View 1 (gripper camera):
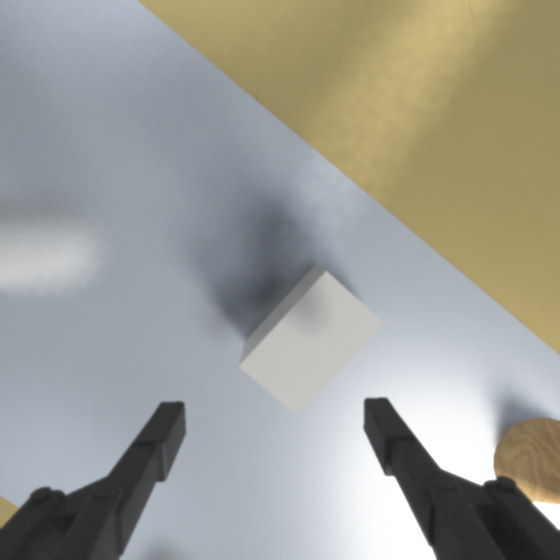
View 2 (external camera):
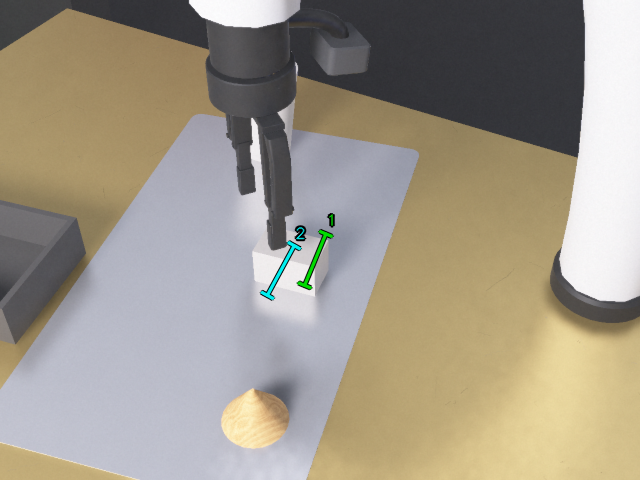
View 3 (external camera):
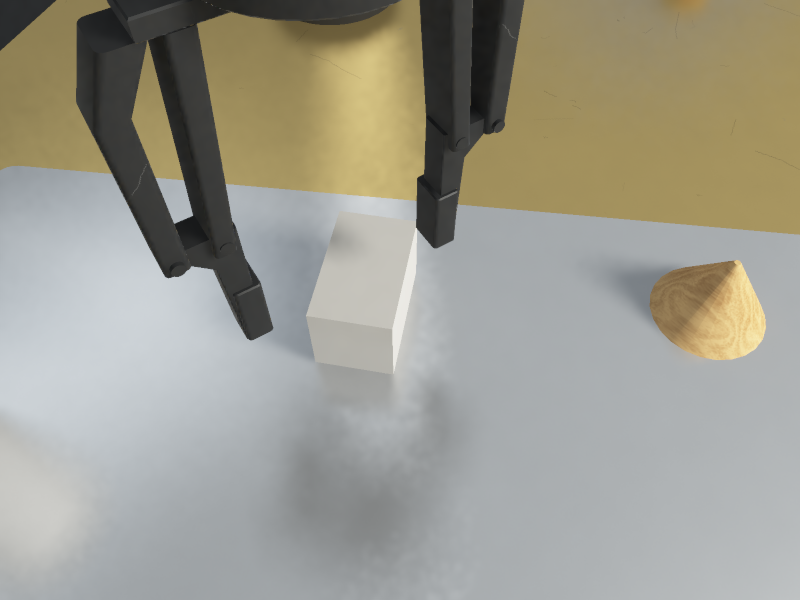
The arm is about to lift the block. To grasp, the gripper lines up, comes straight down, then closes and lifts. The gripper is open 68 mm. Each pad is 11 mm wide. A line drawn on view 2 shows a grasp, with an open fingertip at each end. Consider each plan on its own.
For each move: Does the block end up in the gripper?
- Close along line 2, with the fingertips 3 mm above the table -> Yes
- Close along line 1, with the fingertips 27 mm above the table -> Yes
